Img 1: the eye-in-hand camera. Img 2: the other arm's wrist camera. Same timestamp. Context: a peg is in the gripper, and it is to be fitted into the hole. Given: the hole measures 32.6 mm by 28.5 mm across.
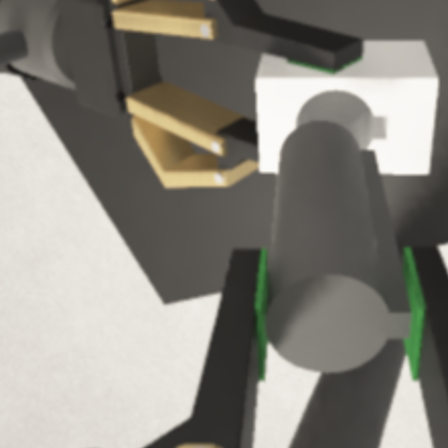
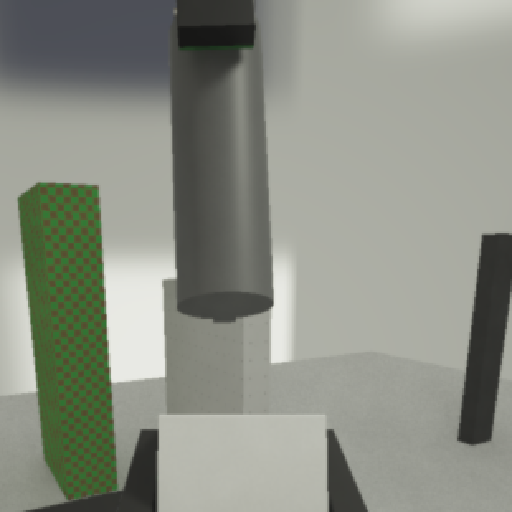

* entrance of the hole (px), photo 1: (335, 127)
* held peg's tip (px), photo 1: (319, 159)
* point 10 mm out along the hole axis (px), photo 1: (335, 140)
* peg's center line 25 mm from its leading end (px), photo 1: (321, 199)
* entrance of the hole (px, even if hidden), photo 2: (237, 418)
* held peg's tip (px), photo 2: (225, 306)
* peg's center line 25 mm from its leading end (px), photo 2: (221, 215)
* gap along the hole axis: 29 mm
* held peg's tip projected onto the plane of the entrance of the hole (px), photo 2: (225, 417)
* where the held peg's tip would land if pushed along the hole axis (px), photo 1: (321, 119)

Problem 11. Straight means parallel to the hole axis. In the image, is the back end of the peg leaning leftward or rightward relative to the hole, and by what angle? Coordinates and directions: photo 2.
Leftward, 2°

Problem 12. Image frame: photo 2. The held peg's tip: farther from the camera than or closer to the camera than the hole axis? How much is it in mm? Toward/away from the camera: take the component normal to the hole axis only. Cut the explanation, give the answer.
5 mm closer

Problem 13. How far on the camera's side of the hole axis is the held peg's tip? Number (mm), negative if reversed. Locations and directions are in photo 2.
5

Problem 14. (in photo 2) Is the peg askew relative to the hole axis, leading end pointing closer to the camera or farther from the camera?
closer

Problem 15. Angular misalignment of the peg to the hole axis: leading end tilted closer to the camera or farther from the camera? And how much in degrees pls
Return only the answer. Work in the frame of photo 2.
2 deg closer

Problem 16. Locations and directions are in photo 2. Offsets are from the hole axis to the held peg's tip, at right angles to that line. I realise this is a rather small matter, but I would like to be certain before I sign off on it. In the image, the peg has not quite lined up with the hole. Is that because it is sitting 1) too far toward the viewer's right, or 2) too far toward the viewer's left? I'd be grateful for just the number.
2

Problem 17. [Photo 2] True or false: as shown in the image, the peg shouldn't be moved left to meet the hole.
True

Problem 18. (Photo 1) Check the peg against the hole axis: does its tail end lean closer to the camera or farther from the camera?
closer
